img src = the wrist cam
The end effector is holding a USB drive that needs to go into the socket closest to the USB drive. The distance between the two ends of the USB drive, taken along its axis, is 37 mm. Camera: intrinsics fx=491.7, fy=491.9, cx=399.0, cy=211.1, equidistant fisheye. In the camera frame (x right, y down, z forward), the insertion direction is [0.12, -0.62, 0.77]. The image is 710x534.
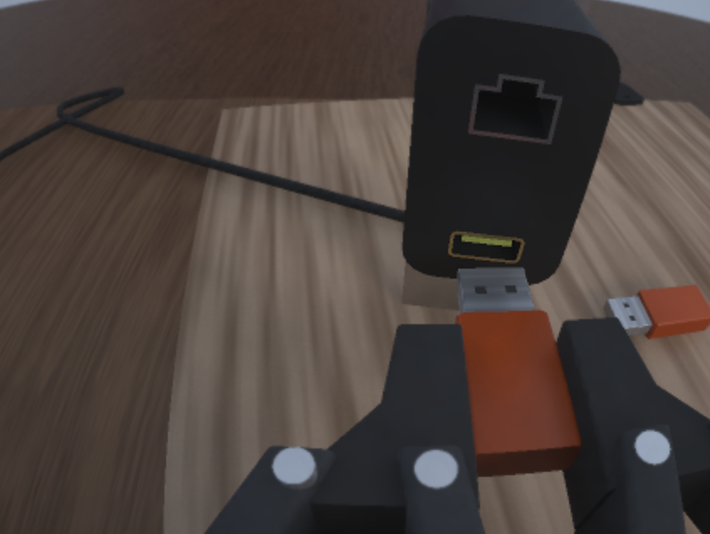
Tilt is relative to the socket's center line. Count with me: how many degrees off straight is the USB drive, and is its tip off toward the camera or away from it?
2 degrees, away from the camera.
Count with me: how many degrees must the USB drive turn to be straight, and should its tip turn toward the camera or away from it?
2 degrees, toward the camera.
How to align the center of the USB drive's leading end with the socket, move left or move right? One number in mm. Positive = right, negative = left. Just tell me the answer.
-0.6
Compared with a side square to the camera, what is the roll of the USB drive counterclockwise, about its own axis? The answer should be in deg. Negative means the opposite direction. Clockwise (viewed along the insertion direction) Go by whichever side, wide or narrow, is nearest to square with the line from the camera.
-15
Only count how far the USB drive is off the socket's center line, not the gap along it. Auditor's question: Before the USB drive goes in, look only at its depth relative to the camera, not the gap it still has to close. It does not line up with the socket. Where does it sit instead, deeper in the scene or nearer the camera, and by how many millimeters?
Deeper in the scene, 1.4 mm
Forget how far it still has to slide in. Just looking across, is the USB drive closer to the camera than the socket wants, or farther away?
farther away
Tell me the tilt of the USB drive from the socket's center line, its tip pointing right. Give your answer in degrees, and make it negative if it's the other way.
-7
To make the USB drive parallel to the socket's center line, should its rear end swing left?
yes
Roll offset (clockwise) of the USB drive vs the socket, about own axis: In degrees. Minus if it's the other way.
-3
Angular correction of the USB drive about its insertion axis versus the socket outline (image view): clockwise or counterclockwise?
clockwise
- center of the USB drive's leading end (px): [489, 276]
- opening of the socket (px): [486, 247]
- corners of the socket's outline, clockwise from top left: [454, 233], [521, 241], [516, 261], [450, 253]
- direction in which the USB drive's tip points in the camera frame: [0.00, -0.58, 0.81]
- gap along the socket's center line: 6.1 mm
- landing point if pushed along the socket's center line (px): [489, 253]
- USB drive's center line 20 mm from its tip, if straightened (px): [490, 369]
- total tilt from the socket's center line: 7°
